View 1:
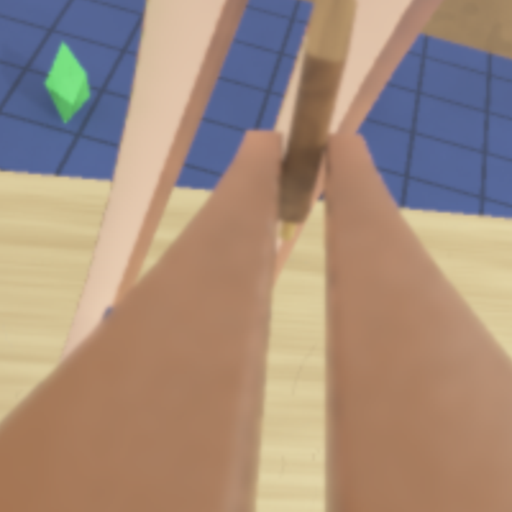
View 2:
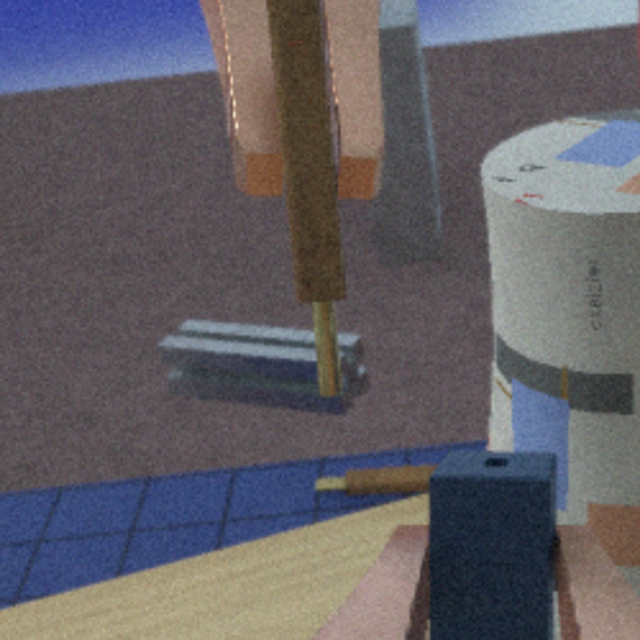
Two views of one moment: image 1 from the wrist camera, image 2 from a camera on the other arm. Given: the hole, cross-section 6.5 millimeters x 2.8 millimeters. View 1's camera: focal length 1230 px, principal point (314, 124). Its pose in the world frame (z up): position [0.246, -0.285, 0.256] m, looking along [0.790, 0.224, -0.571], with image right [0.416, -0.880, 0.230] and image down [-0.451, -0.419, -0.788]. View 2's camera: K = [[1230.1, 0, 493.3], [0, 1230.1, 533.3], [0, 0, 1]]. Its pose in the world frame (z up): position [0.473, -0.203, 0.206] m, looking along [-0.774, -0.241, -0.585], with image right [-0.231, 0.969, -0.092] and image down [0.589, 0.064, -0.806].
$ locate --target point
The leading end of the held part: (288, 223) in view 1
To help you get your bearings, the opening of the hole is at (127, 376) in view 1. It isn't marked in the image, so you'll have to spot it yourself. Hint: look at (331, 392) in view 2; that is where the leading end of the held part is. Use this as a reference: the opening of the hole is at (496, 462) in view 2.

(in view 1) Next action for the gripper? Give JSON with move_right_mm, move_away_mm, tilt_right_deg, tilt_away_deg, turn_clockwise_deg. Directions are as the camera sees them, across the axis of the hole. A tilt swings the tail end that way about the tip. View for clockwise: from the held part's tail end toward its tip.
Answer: {"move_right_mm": -23.4, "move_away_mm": -16.0, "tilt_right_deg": -4, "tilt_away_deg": 1, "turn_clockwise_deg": 10}

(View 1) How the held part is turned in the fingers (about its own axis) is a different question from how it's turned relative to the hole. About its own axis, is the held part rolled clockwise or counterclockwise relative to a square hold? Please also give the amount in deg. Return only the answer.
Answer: Clockwise, 8°

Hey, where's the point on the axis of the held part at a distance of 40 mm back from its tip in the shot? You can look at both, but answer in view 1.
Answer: (324, 59)

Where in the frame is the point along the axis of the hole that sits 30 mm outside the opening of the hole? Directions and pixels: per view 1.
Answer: (106, 280)

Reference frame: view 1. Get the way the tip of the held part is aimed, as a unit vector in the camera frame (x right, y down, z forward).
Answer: [-0.12, 0.53, 0.84]

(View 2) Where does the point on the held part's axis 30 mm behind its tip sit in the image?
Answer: (301, 75)

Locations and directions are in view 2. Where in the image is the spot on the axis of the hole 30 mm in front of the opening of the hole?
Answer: (498, 204)

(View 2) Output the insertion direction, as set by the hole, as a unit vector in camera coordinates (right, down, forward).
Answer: [-0.01, 0.97, 0.23]

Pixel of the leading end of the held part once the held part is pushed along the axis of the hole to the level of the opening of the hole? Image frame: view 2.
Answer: (334, 500)

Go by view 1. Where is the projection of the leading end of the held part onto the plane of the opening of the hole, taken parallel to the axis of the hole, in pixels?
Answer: (286, 259)
